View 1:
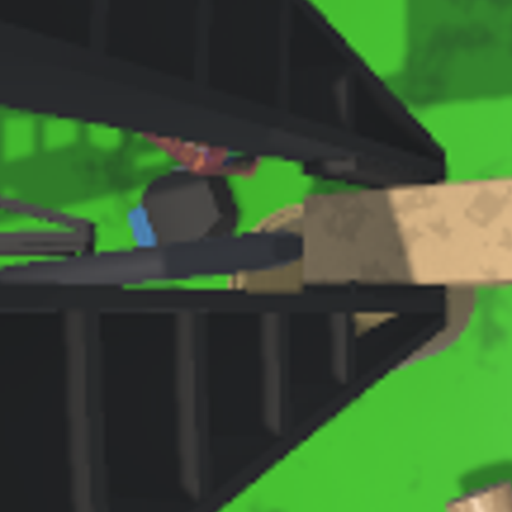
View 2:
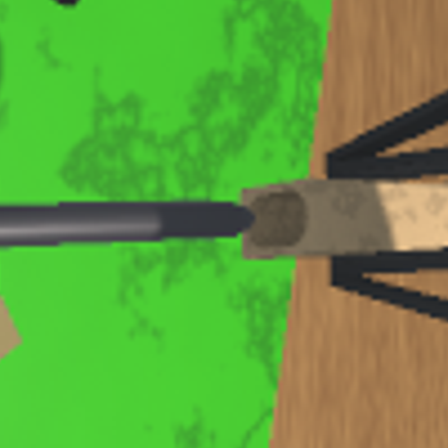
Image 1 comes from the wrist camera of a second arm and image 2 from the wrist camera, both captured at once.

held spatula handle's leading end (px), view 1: (289, 247)
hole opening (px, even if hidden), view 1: (349, 244)
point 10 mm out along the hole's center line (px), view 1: (288, 248)
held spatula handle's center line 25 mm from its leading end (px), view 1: (155, 263)
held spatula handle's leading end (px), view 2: (239, 217)
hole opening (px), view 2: (276, 219)
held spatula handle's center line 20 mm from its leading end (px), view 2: (120, 221)
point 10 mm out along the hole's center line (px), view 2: (221, 219)
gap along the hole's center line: 8.2 mm
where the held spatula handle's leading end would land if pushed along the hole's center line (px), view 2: (283, 218)
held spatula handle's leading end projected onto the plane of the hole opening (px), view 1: (339, 244)
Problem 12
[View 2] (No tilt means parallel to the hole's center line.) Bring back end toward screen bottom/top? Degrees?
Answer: Toward screen top, 2°
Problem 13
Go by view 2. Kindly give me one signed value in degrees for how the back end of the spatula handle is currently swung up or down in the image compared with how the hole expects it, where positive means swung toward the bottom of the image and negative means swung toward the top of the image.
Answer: +2°
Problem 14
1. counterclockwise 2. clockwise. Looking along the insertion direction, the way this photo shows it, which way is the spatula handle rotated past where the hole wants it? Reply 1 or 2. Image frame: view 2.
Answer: 2
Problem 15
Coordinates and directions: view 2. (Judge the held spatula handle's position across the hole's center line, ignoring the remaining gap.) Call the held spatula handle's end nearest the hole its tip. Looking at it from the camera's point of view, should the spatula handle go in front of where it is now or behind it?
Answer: behind
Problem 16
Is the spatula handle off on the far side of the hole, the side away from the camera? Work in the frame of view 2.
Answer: No
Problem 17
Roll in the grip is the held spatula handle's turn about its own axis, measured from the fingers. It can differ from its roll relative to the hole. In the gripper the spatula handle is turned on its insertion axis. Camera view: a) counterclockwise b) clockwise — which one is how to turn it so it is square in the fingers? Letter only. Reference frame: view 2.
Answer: a
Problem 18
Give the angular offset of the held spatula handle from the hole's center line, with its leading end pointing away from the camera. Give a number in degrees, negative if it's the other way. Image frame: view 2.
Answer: +1
